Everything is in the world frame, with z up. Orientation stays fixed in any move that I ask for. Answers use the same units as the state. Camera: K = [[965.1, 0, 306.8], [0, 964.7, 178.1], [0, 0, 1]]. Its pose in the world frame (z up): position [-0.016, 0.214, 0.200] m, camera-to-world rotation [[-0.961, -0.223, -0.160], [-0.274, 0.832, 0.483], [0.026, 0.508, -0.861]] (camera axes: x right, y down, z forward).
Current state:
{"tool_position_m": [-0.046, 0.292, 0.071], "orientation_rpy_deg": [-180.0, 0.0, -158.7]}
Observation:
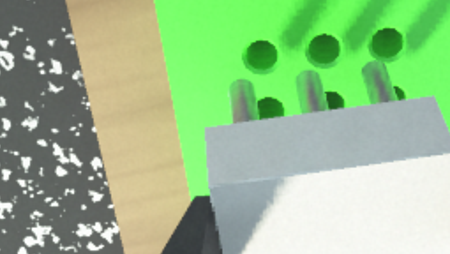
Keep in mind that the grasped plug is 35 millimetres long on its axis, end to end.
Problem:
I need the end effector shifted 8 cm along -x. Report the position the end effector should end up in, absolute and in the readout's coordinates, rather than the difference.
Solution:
[-0.126, 0.292, 0.071]
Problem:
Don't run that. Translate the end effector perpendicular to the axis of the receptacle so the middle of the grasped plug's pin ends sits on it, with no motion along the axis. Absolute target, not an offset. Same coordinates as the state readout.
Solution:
[-0.049, 0.290, 0.071]
